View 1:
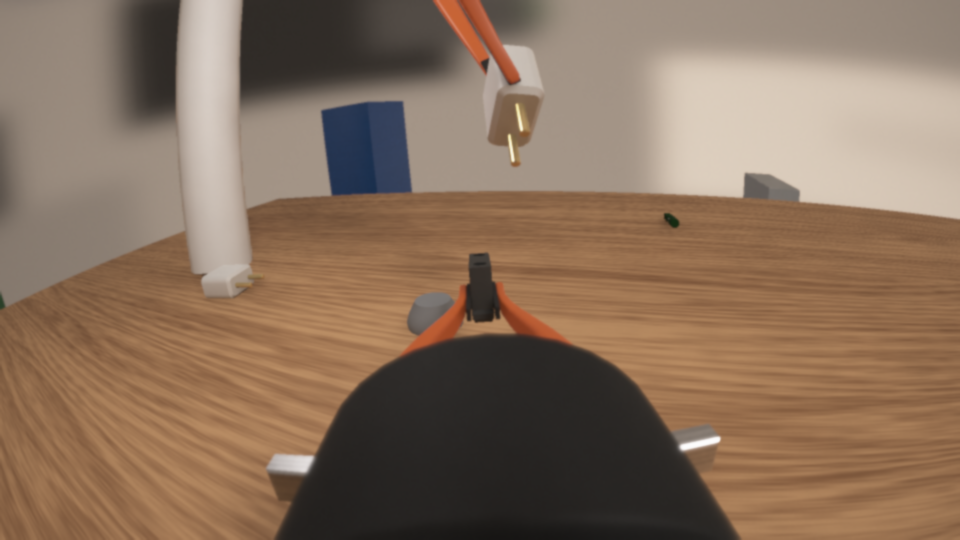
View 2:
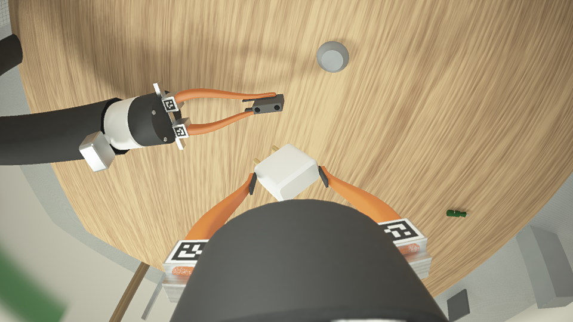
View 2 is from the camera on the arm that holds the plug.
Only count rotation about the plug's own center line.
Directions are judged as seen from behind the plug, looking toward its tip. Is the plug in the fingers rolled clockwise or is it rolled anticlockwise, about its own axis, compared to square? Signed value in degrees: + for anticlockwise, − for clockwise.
14
